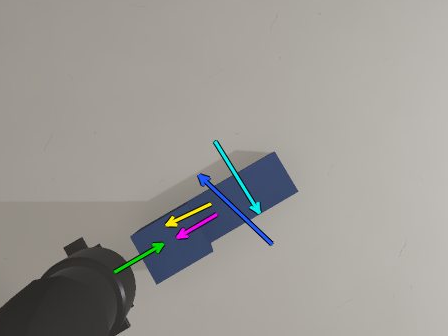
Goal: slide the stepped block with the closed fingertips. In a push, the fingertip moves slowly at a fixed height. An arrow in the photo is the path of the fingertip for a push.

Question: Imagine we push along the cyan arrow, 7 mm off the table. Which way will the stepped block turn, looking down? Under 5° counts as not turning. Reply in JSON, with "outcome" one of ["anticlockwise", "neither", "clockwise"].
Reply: {"outcome": "clockwise"}
